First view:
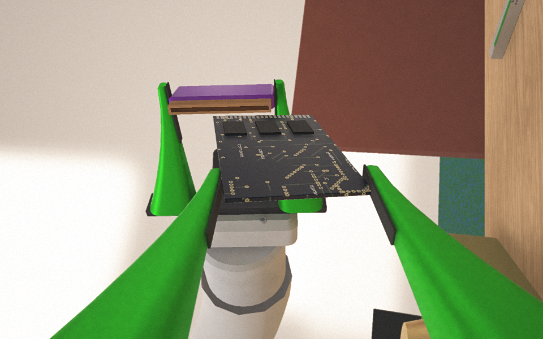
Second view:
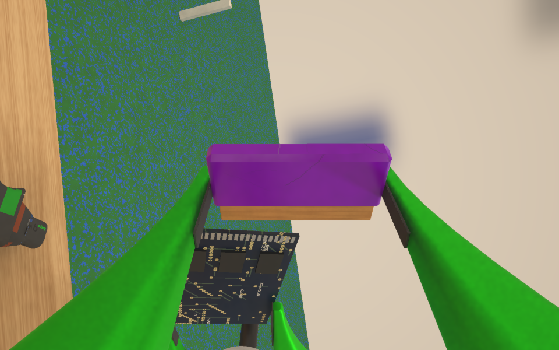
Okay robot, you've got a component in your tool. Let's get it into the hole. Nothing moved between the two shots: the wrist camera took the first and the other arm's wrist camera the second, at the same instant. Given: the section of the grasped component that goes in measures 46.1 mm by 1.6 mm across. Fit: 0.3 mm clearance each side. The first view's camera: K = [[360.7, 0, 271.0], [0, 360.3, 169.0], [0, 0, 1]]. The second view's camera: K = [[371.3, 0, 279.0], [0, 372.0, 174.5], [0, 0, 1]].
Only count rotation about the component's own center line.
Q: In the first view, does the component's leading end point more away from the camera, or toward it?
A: away
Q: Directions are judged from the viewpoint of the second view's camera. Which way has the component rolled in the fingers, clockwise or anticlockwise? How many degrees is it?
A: anticlockwise, 5°
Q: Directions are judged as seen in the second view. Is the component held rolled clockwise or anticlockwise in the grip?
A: anticlockwise
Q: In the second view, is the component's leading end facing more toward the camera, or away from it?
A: toward
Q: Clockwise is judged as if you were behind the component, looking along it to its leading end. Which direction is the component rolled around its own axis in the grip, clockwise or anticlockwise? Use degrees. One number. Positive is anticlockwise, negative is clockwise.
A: -5
